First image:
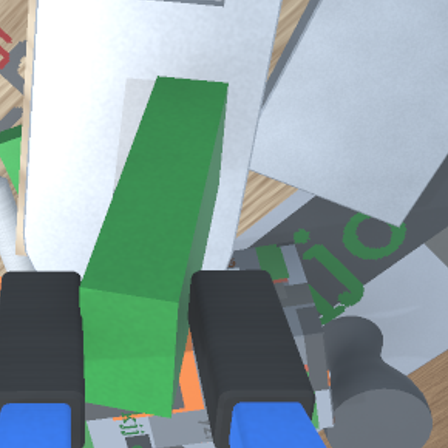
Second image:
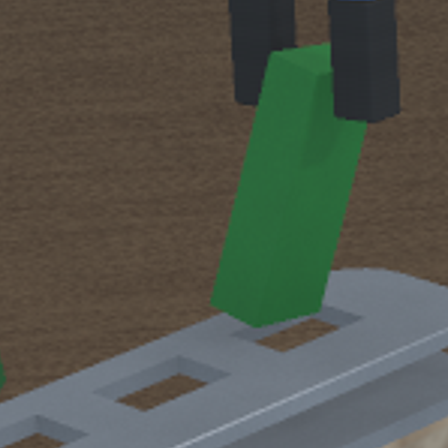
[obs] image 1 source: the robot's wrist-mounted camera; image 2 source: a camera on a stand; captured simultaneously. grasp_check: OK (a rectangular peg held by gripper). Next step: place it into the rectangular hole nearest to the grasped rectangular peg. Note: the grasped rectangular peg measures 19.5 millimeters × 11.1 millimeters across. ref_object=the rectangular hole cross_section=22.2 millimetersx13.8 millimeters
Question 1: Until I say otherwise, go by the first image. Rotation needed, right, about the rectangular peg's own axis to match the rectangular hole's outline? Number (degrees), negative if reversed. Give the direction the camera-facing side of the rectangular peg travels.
5
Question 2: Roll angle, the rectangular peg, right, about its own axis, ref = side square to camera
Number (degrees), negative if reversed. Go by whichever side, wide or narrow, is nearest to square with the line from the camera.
-10
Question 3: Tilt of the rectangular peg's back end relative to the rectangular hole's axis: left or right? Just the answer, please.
Left
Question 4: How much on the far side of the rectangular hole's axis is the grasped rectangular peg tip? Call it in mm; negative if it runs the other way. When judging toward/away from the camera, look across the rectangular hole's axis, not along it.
-3
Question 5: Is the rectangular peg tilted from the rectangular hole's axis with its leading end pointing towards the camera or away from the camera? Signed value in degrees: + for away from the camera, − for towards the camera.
-8
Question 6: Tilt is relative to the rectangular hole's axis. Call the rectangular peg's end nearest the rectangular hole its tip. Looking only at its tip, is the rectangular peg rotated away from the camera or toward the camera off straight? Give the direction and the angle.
Toward the camera, 8°
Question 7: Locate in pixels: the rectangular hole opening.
[159, 143]
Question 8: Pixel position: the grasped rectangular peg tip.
[189, 132]
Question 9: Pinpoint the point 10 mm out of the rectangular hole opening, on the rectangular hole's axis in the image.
[161, 169]
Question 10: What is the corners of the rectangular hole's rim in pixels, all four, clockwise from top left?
[126, 77], [211, 85], [191, 205], [112, 197]
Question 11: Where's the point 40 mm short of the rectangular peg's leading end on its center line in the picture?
[142, 299]
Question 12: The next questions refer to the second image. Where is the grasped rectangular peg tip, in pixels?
[265, 308]
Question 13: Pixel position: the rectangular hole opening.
[297, 326]
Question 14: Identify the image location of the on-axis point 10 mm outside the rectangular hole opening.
[295, 275]
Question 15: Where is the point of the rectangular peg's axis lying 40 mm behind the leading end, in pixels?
[314, 107]
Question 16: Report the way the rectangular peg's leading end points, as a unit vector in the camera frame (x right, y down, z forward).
[-0.23, 0.92, 0.31]
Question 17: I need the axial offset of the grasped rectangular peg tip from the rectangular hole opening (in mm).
4 mm
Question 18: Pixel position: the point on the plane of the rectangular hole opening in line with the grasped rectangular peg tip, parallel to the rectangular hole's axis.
[265, 327]
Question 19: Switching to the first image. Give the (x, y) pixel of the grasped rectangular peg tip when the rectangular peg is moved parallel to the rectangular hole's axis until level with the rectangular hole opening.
[187, 123]
